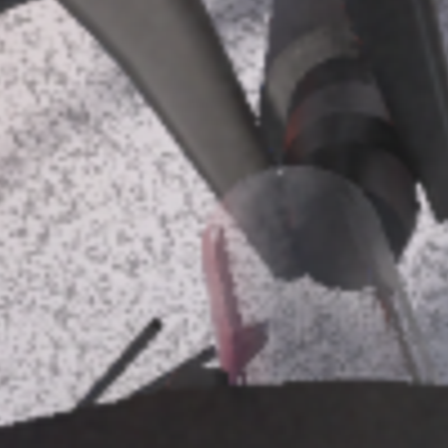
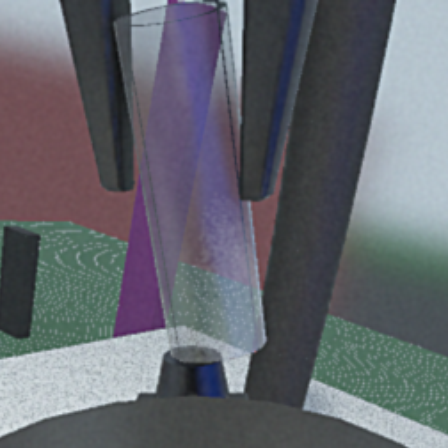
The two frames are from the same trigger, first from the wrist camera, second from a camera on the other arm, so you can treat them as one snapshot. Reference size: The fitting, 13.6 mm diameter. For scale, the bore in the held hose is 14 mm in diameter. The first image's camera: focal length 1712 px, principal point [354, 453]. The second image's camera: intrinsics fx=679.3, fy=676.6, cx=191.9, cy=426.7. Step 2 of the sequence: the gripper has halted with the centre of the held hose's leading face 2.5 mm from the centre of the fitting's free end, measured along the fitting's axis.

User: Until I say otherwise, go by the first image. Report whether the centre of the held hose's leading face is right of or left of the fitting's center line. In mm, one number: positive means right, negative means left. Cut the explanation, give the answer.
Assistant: -5.1
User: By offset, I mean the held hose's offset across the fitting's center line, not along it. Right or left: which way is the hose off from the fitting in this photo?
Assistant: It's off to the left.
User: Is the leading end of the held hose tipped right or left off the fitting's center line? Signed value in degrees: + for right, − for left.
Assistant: -9
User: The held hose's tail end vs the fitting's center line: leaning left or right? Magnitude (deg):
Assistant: Right, 9°
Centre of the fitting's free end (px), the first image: [348, 240]
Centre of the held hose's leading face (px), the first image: [292, 249]
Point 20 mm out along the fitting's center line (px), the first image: [345, 351]
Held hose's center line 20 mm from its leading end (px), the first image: [322, 360]
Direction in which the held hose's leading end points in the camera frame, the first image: [-0.15, -0.55, 0.82]
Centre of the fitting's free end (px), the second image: [192, 355]
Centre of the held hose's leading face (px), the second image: [218, 347]
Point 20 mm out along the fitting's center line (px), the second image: [192, 243]
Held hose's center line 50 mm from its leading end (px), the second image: [171, 22]
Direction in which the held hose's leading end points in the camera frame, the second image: [0.15, 0.90, 0.40]
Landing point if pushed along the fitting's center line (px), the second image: [217, 360]
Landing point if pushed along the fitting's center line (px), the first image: [293, 236]
